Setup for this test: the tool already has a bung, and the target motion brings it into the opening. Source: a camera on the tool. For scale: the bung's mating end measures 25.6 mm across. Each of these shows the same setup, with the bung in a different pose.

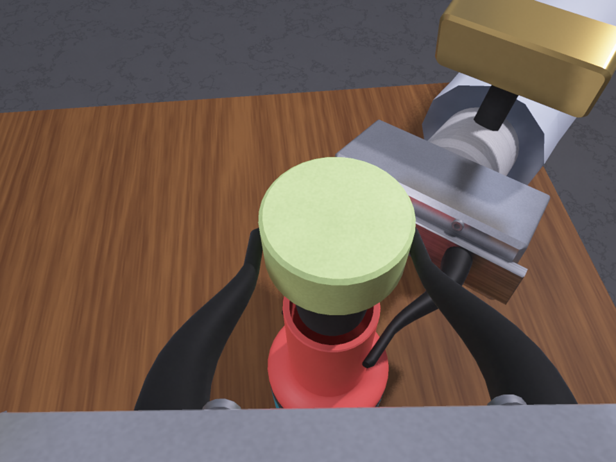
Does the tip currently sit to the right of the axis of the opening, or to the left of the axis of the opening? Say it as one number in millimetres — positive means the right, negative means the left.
0.0
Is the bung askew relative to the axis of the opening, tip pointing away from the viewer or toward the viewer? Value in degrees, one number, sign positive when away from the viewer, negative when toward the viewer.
0.0
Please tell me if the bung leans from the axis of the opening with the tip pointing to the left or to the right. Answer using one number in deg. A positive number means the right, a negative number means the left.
0.0
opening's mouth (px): (331, 304)

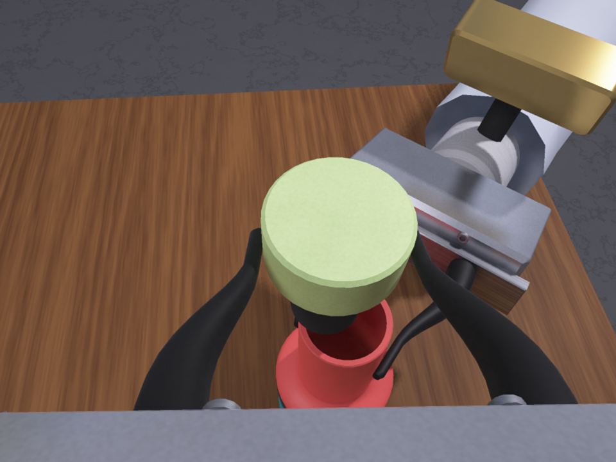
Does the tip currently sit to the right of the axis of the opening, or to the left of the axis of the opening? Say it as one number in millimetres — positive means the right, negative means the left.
-7.2
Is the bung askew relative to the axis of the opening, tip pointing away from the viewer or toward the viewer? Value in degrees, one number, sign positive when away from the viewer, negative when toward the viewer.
-0.6
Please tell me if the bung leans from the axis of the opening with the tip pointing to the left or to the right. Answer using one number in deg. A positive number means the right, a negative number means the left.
-1.0
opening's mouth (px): (345, 320)

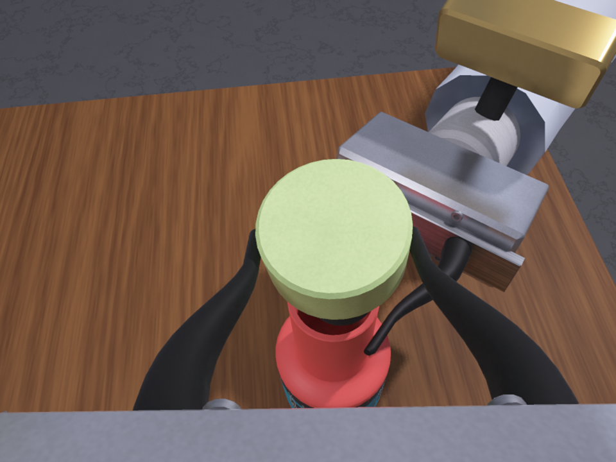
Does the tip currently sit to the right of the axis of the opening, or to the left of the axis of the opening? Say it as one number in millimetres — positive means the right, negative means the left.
2.4
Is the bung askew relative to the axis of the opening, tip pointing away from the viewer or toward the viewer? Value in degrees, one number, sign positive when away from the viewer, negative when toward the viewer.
5.1
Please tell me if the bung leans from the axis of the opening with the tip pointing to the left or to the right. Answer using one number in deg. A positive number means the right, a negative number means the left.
3.2
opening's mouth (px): (333, 296)

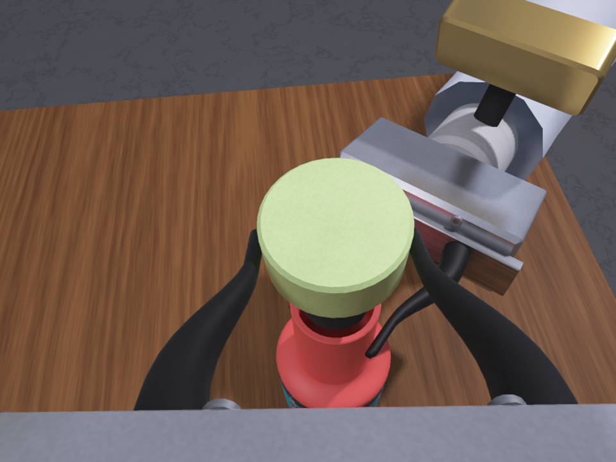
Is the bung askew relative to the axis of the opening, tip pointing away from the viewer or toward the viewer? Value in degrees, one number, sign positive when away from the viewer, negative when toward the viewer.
2.4
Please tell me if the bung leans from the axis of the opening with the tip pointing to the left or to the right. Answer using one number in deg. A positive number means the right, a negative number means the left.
1.2
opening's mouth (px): (335, 299)
